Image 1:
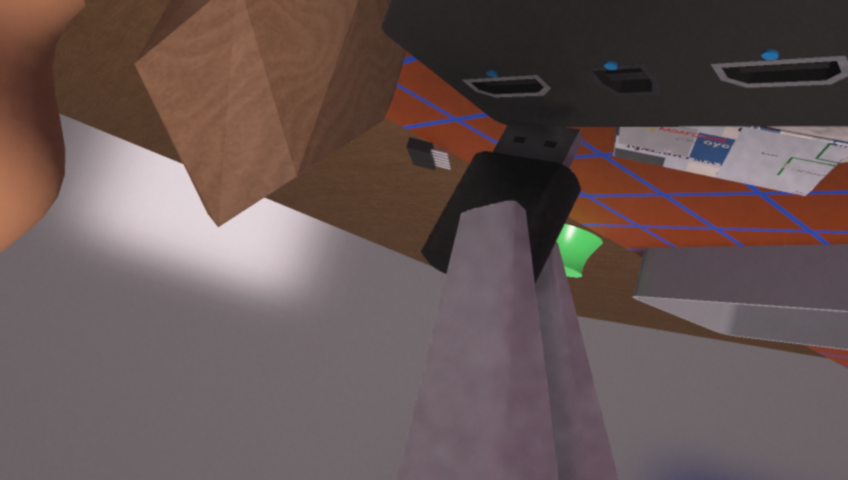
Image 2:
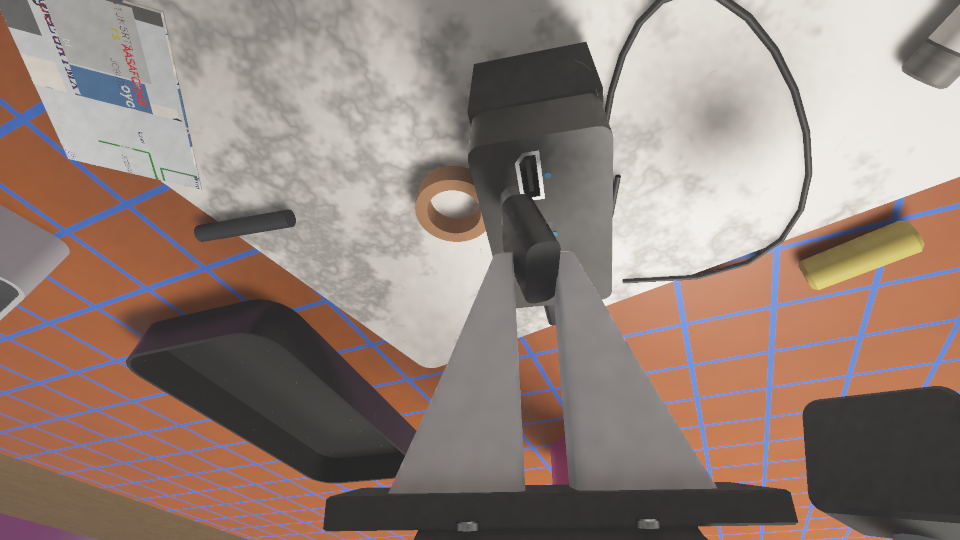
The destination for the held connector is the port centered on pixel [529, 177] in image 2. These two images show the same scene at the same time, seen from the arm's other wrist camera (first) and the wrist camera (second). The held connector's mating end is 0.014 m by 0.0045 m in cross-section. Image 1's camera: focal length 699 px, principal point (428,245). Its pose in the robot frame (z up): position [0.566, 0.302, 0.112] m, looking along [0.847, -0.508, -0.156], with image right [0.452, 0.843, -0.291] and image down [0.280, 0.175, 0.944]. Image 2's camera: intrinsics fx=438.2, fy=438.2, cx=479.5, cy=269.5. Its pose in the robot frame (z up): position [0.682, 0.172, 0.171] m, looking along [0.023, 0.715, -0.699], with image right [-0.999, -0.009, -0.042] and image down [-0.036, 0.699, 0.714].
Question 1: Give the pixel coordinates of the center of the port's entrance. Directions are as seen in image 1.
(508,86)

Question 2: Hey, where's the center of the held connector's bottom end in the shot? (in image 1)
(547,131)

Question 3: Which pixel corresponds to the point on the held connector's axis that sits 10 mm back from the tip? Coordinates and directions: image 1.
(524,175)

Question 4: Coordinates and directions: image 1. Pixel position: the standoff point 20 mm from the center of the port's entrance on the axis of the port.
(477,190)

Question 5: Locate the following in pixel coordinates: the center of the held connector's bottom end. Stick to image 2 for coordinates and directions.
(507,207)

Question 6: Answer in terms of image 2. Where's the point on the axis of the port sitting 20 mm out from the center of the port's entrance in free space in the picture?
(532,220)

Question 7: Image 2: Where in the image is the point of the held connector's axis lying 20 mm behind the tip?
(528,248)

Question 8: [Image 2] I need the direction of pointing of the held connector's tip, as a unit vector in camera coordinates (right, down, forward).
[-0.23, -0.65, 0.73]

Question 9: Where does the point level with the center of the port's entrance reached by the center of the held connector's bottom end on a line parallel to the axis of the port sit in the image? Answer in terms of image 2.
(507,196)

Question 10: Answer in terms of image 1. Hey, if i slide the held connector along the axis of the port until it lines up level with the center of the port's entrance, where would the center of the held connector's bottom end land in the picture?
(555,105)

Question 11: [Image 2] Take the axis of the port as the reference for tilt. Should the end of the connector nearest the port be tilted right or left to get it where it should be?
right

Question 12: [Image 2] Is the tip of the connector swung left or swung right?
It's swung left.

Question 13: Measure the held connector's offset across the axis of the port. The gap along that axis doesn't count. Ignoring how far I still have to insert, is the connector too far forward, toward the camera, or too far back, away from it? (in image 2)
It's too far back.

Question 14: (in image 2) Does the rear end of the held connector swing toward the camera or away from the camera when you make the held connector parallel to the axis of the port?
away

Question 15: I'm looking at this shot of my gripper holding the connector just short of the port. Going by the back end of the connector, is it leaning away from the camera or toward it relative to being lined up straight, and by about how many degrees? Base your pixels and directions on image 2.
Toward the camera, 2.5°

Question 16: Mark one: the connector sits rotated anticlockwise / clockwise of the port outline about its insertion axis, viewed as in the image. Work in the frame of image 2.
clockwise

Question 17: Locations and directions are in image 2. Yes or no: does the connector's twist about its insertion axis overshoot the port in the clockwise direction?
Yes

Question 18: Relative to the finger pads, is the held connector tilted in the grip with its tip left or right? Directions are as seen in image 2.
left

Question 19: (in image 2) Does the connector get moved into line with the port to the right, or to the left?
right

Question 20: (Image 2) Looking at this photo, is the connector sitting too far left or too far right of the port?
It's sitting too far left.

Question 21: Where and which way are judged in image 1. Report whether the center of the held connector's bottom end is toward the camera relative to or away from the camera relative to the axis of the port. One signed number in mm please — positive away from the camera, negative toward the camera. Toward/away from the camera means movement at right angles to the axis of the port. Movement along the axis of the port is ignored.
2

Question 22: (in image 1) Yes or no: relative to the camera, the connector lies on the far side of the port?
Yes
